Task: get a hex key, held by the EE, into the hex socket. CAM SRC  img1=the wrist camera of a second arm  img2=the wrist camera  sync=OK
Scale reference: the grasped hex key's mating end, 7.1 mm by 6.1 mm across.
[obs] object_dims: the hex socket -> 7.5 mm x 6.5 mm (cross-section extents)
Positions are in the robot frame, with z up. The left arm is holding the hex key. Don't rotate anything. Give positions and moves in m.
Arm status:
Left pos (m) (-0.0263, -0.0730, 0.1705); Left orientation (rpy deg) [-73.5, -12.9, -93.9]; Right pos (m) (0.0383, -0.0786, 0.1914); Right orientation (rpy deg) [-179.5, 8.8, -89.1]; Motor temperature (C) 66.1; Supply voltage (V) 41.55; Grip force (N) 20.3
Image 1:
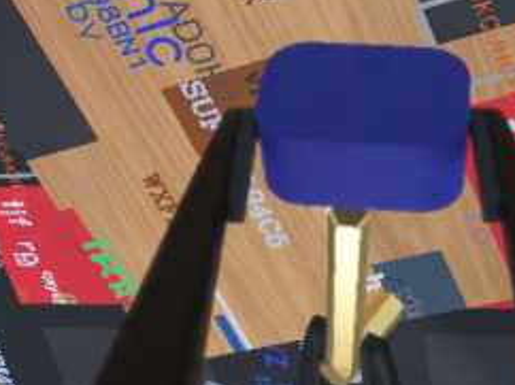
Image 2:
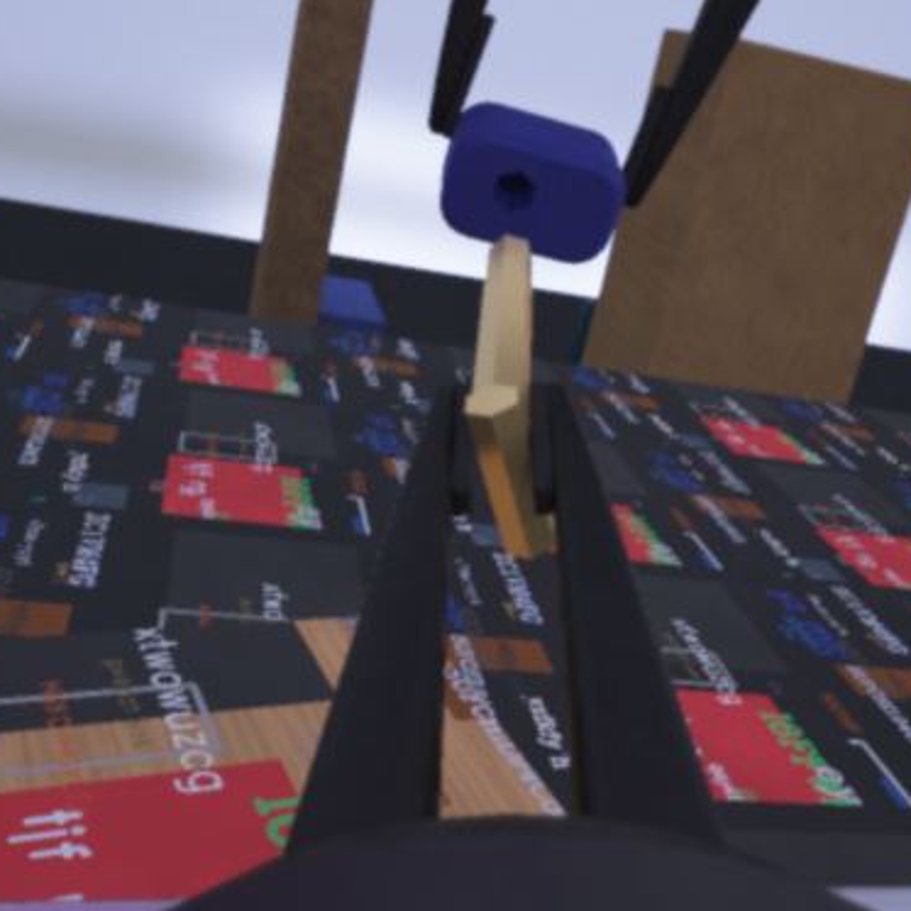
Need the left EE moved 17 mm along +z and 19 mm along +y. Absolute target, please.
(-0.0263, -0.0540, 0.1875)
